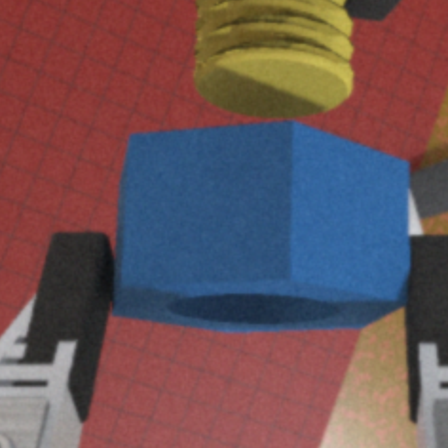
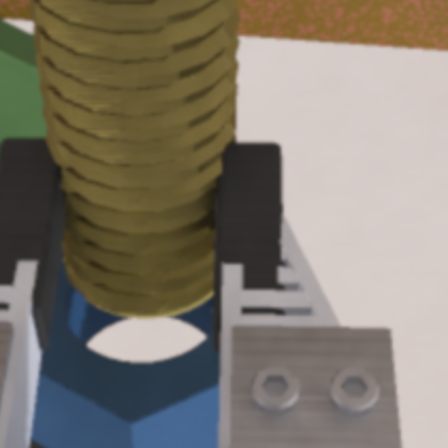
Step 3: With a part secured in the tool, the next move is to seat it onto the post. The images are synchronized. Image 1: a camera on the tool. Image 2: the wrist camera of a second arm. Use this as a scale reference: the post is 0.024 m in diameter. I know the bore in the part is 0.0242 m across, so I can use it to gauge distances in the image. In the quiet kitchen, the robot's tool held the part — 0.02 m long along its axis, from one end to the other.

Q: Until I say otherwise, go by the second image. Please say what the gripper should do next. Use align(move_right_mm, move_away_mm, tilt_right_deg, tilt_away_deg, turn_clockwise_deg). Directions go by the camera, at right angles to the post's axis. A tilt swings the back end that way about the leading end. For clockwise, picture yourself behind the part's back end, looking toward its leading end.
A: align(1.1, -2.9, 0, -1, 0)
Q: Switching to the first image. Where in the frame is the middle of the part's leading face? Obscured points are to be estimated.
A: (258, 171)
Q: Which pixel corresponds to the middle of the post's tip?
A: (273, 91)
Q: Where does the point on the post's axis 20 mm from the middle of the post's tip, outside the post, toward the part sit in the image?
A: (271, 223)
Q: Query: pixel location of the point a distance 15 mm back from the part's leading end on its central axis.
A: (256, 272)
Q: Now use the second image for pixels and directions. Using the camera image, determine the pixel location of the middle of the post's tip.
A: (149, 257)
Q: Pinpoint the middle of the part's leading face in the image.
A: (144, 295)
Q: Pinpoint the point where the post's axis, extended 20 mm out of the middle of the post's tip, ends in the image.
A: (154, 344)
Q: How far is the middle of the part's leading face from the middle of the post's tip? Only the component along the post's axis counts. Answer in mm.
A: 12 mm
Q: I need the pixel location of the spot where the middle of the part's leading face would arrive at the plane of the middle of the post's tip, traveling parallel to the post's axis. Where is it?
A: (140, 242)
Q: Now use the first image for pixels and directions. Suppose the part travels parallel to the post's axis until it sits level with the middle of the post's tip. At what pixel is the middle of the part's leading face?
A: (260, 97)
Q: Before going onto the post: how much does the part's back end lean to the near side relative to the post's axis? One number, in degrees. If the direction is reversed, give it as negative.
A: 0
